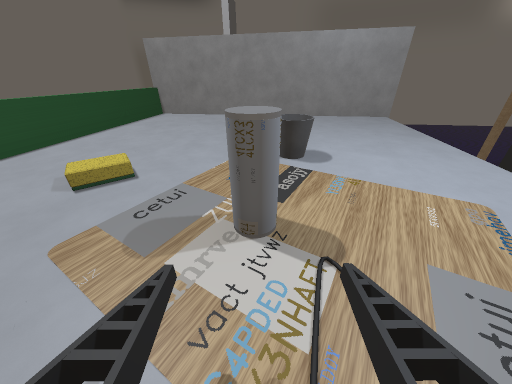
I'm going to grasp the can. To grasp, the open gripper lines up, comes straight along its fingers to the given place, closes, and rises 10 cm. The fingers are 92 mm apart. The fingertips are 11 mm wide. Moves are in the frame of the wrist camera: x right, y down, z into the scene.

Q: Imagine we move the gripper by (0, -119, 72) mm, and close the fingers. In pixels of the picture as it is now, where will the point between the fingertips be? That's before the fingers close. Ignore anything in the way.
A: (257, 108)

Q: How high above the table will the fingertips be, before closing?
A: 135 mm

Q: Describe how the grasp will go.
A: It's held firmly, and lifts cleanly.

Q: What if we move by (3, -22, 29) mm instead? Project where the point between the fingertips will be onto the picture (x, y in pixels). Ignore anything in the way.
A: (261, 222)

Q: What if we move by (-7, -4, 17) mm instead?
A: (246, 253)

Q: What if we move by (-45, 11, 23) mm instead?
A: (190, 273)

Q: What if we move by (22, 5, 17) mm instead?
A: (291, 267)

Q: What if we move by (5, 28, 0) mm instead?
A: (267, 321)

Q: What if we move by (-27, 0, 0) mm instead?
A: (208, 270)

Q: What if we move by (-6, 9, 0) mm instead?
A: (247, 287)
